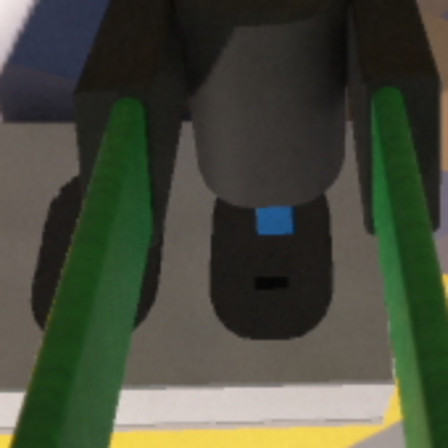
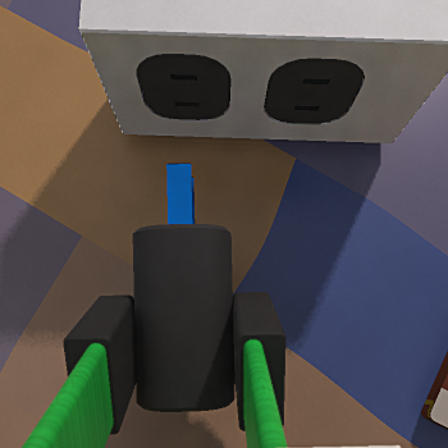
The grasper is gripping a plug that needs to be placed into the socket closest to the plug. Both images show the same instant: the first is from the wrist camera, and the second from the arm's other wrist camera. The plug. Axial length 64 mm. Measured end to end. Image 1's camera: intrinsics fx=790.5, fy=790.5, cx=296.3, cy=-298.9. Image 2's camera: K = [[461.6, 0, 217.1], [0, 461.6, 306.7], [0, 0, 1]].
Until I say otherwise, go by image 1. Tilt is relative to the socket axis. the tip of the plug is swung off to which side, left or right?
right

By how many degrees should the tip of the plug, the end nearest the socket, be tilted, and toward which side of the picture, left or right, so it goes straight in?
4° to the left

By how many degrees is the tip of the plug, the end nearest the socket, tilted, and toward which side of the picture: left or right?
4° to the right

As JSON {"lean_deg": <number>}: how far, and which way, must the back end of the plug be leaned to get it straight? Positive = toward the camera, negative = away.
{"lean_deg": 7}
